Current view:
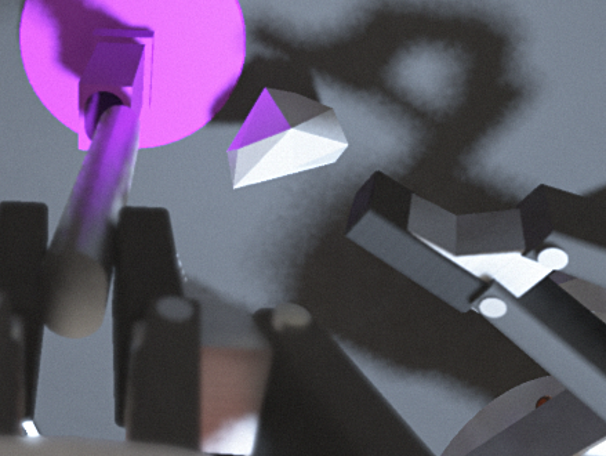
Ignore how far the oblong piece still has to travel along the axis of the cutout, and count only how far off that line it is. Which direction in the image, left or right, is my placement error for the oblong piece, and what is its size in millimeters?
Right, 4.9 mm
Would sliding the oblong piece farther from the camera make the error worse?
No
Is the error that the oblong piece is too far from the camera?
No
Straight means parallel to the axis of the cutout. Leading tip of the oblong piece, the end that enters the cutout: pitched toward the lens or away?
Away
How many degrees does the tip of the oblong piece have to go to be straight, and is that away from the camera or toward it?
9°, toward the camera
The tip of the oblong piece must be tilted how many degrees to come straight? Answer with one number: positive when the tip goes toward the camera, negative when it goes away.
+9°
